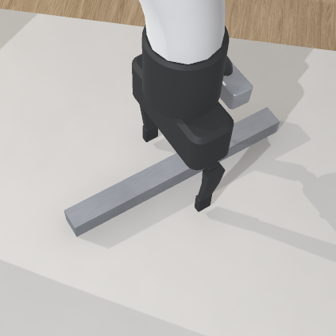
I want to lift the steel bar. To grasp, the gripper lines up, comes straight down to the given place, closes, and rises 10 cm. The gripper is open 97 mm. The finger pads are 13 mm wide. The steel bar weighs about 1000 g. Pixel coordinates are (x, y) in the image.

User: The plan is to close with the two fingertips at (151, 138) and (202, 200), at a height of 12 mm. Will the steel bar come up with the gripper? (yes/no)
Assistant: yes
